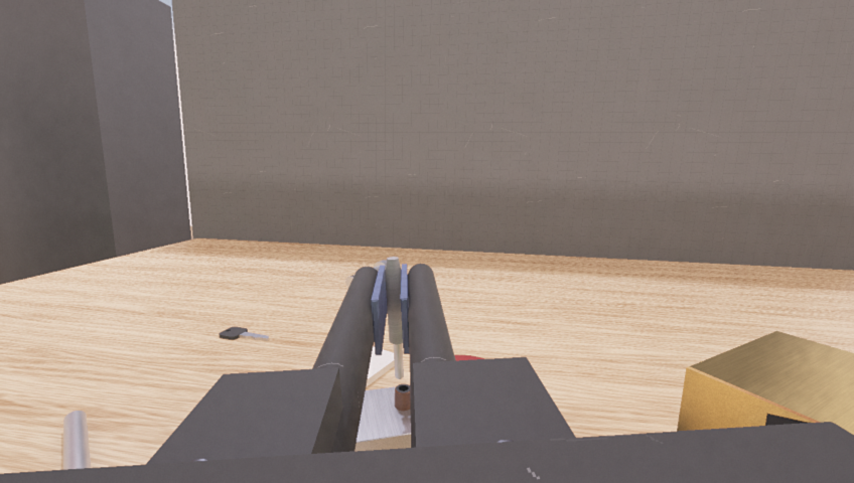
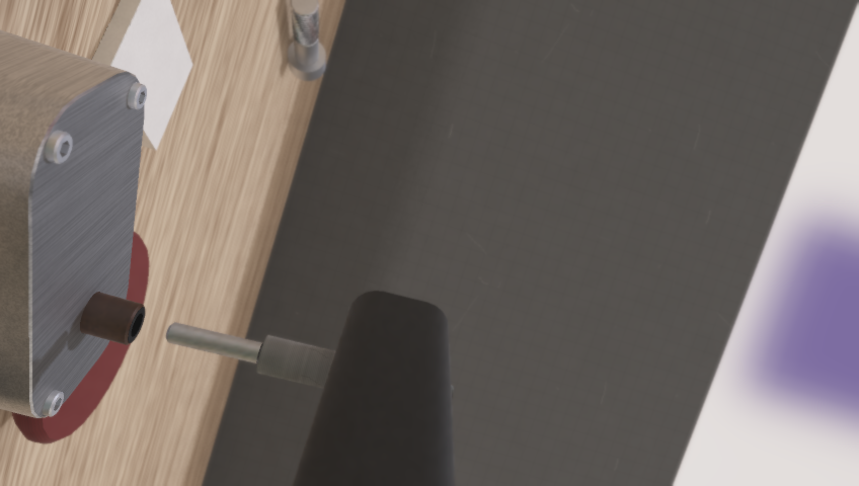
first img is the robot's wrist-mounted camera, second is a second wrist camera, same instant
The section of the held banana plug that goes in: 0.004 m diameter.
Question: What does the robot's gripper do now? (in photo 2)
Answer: Swing the held banana plug's tail end 2° toward the bottom of the picture and 3° to the far side, pivoting on its tip. Shift the held banana plug 3 mm to the far side. Then slide it straight in.
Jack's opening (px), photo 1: [403, 388]
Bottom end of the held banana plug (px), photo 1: [399, 377]
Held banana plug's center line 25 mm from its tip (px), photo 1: [396, 325]
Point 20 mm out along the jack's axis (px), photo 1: [403, 347]
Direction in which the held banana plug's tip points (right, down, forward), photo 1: [0.04, 0.98, 0.20]
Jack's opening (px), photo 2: [136, 324]
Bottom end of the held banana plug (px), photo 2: [168, 331]
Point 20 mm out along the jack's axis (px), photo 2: [239, 353]
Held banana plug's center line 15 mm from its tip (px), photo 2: [247, 350]
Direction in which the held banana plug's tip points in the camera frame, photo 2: [-0.97, -0.25, -0.08]
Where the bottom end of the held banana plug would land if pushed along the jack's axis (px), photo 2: [133, 321]
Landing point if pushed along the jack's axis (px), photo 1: [399, 391]
